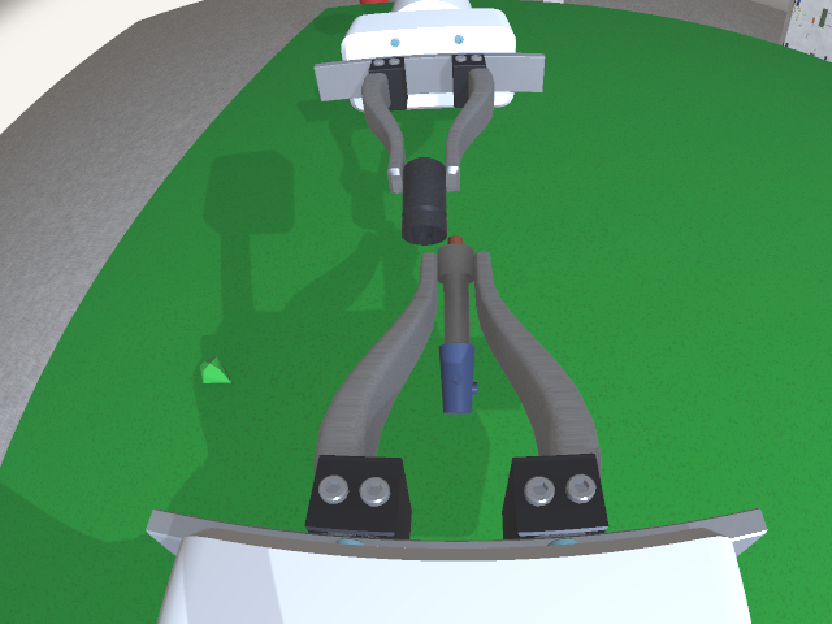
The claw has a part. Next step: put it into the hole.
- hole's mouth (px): (424, 235)
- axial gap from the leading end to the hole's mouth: 1.6 mm
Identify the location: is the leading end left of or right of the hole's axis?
right
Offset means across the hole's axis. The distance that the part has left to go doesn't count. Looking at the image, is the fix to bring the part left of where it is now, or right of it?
The fix is to bring it left.
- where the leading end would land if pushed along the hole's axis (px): (455, 234)
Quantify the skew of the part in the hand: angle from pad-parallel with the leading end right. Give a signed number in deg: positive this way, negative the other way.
0
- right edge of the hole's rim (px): (432, 235)
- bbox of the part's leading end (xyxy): [447, 235, 462, 241]
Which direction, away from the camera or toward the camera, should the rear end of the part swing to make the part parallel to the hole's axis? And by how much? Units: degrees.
0°
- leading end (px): (455, 238)
